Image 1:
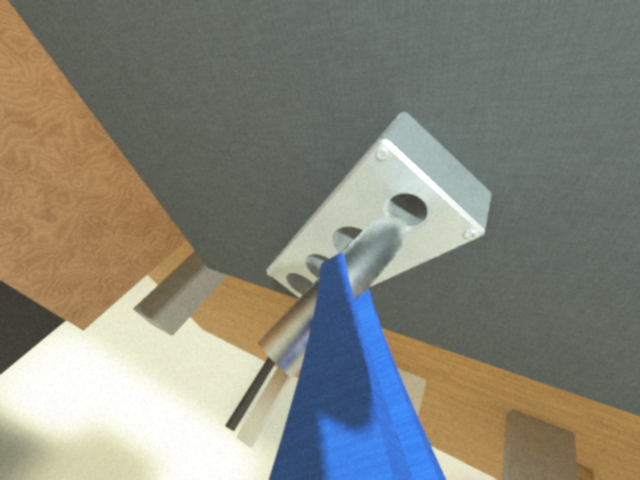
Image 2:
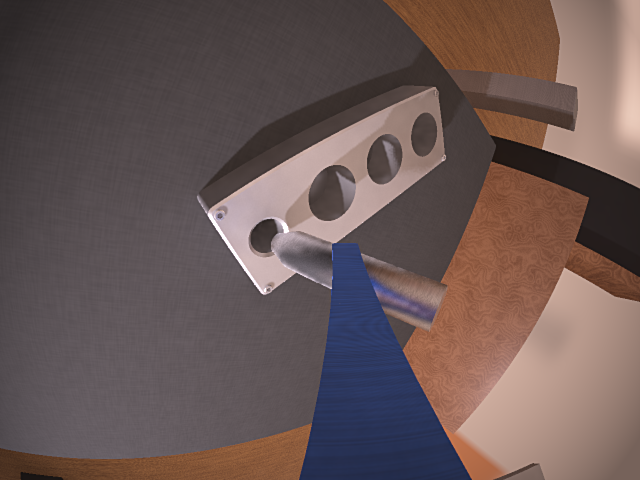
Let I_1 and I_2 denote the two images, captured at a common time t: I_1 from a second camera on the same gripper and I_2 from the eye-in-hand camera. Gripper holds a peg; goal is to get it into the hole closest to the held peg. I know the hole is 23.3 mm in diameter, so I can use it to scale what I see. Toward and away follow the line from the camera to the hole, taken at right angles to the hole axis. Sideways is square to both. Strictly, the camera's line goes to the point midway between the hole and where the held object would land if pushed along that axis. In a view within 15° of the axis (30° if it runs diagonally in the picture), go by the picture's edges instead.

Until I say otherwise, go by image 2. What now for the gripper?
Tilt the peg's back end 15° down in the image and 12° towards the camera, pivoting on its tip. Move the peg 1.5 mm down in the image and 1.3 mm towards the camera. Then push it straight in.
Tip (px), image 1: (398, 222)
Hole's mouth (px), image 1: (405, 212)
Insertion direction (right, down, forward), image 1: [0.46, -0.68, 0.57]
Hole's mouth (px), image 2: (269, 237)
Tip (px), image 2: (278, 242)
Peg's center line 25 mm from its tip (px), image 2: (310, 256)
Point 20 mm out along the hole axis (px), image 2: (283, 251)
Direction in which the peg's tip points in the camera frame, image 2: [-0.80, -0.30, 0.52]
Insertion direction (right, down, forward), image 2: [-0.56, -0.40, 0.73]
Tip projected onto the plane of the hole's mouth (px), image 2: (271, 237)
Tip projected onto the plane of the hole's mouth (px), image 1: (402, 212)
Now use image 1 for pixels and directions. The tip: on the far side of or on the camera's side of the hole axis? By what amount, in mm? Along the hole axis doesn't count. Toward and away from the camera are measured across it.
1.2 mm to the far side
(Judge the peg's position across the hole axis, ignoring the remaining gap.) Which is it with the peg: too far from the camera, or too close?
Too far from the camera, 1.2 mm.
